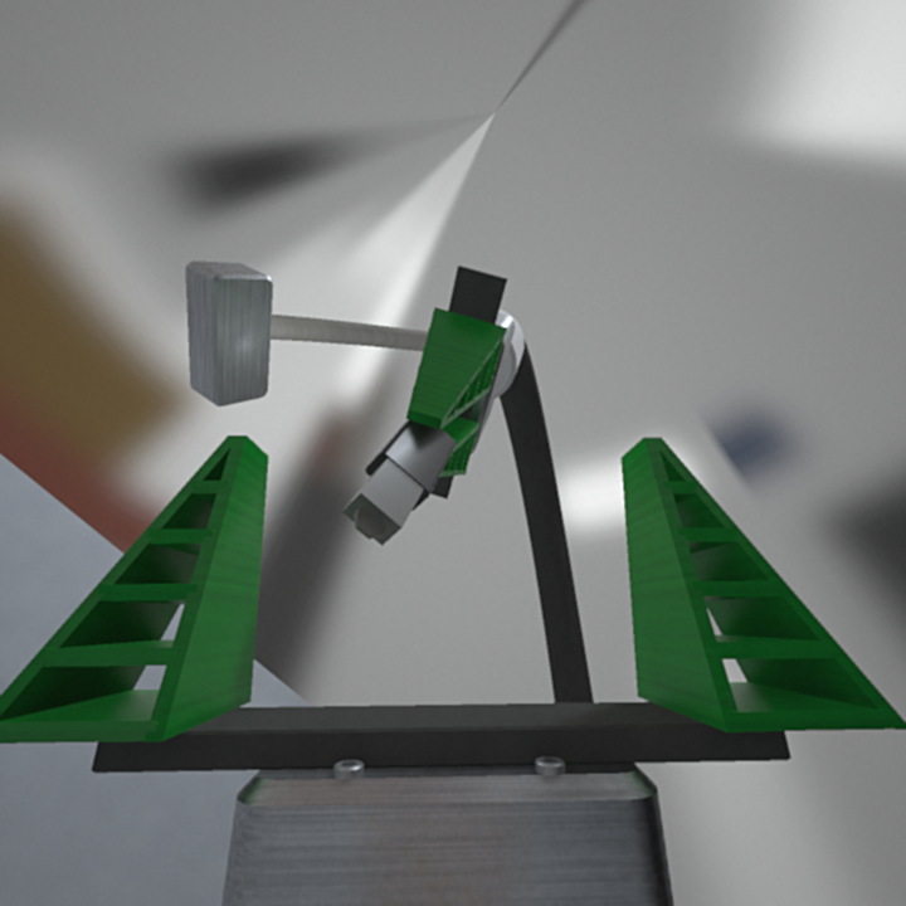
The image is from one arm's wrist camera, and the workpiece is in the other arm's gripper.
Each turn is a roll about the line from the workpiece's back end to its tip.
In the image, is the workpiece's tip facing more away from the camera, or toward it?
toward
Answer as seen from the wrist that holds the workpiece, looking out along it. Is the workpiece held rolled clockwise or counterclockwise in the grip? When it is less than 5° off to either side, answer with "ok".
counterclockwise
